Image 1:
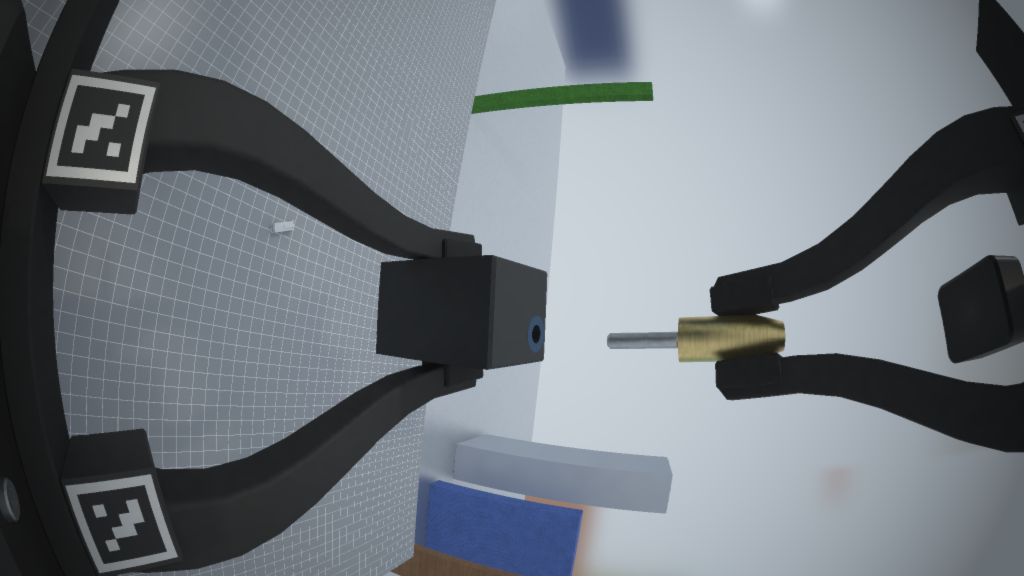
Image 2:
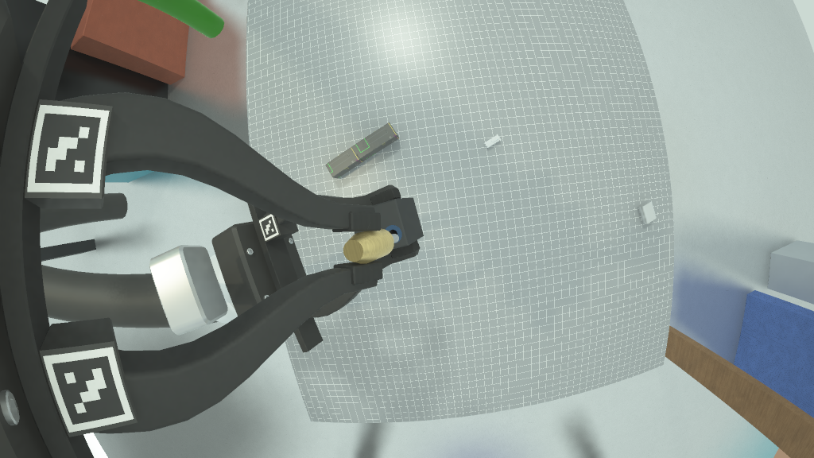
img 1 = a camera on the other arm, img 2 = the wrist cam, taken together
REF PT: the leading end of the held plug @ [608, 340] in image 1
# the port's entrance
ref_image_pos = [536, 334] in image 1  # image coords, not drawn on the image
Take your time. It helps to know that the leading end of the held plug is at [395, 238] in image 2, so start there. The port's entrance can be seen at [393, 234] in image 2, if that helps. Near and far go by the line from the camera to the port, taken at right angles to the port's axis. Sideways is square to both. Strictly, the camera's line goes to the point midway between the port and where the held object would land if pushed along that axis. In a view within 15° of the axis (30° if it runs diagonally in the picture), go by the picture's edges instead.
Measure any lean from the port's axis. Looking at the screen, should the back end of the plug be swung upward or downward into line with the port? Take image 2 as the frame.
downward
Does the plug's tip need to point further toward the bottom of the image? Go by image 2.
No
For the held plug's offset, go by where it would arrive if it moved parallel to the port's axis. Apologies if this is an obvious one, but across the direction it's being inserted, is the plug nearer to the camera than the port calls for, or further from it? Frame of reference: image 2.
nearer
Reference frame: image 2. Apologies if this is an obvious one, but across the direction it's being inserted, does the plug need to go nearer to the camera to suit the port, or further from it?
further
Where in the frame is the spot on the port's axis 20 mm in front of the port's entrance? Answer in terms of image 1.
[613, 337]
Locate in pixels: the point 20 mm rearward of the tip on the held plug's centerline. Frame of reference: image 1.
[687, 339]
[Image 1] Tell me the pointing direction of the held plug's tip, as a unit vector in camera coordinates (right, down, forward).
[-0.87, 0.05, 0.48]
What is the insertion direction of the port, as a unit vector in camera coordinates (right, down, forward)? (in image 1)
[-0.87, 0.00, 0.50]
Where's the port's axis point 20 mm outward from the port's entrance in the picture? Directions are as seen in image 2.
[379, 240]
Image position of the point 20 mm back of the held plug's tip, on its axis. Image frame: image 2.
[379, 243]
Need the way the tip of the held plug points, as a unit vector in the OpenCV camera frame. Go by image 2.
[0.27, -0.07, 0.96]
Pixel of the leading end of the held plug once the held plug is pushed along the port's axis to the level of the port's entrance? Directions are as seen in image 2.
[405, 233]
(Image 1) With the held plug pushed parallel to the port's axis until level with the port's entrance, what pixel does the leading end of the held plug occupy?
[546, 337]
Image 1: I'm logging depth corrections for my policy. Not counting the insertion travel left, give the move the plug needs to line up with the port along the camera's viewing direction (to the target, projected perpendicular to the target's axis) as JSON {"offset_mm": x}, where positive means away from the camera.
{"offset_mm": -6.5}
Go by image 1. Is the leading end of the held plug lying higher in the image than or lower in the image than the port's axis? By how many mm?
Lower, 0.8 mm
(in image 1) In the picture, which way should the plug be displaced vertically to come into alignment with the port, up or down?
Up
